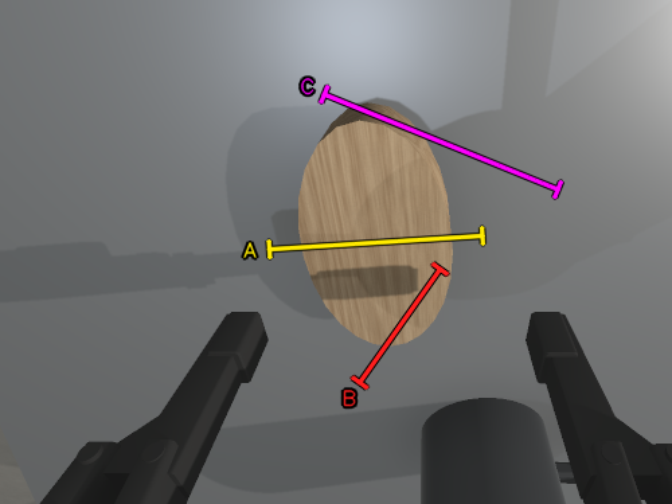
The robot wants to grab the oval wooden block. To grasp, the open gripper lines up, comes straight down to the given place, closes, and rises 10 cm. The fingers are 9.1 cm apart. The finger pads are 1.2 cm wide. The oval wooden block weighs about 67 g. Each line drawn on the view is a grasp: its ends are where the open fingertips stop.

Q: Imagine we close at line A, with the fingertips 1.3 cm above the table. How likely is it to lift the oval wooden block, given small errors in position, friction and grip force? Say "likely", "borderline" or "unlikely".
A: likely
